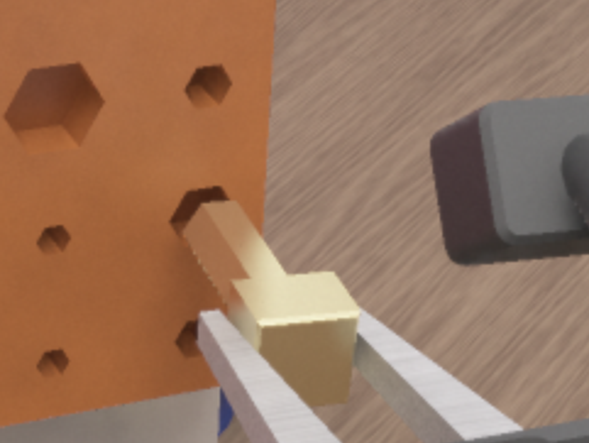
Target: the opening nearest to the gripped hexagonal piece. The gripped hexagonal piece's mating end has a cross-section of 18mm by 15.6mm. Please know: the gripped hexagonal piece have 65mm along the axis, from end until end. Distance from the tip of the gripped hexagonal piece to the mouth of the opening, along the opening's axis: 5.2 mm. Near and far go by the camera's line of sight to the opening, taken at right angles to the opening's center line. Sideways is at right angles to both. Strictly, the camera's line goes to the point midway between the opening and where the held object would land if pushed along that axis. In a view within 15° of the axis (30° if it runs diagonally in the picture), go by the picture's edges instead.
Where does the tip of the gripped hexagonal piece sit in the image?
(216, 229)
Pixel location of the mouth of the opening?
(202, 216)
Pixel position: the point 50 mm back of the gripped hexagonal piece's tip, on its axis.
(283, 332)
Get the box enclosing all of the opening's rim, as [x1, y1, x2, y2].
[170, 186, 234, 246]
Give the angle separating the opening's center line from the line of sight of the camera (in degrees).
36°
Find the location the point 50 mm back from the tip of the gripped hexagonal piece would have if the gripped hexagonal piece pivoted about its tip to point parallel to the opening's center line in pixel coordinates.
(297, 325)
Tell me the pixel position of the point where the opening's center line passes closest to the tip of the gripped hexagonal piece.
(210, 225)
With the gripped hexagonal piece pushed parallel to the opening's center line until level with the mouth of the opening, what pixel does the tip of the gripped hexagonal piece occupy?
(208, 220)
